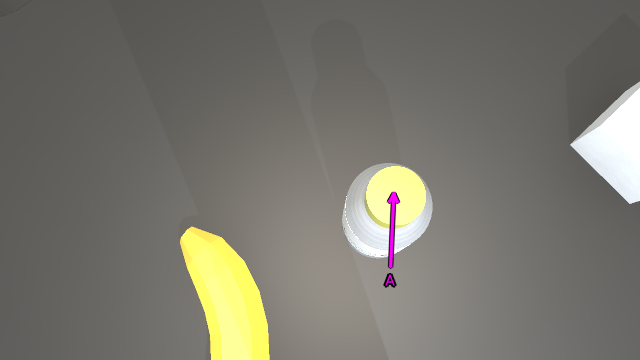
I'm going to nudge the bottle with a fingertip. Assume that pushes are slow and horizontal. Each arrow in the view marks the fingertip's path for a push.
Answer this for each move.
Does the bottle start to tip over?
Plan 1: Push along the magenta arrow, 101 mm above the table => Yes
